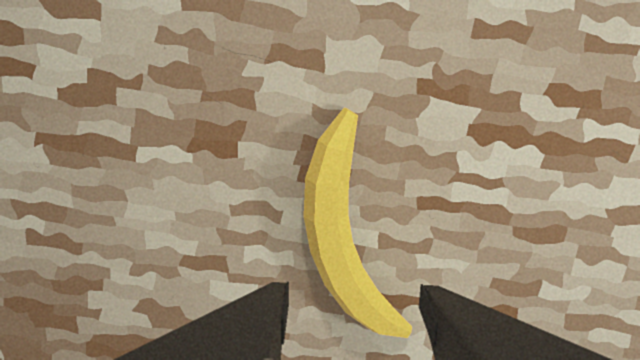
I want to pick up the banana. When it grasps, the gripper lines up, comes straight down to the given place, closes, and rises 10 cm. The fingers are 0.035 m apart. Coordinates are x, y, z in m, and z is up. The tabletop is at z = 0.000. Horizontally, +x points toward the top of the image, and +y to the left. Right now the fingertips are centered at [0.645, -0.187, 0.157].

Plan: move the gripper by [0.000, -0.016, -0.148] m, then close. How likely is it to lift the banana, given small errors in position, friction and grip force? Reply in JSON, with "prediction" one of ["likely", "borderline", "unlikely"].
{"prediction": "unlikely"}
